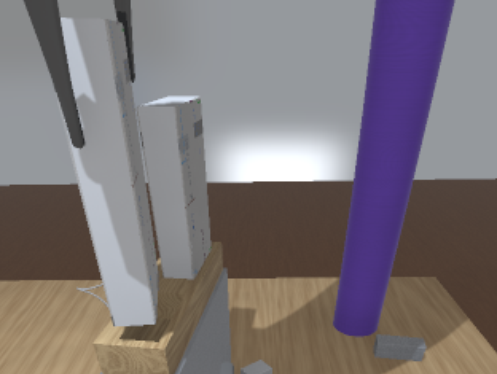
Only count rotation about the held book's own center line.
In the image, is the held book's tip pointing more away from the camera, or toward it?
Away

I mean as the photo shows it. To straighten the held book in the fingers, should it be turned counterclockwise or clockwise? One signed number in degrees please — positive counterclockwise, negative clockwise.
-15.6

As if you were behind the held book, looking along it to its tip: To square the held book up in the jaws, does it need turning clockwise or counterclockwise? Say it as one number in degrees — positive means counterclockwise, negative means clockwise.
-15.6

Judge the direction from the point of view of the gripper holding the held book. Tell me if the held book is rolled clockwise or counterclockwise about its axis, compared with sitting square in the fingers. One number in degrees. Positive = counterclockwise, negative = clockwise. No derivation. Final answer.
15.6

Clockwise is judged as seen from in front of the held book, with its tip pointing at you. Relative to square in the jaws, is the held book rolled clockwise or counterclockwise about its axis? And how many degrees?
15.6° clockwise
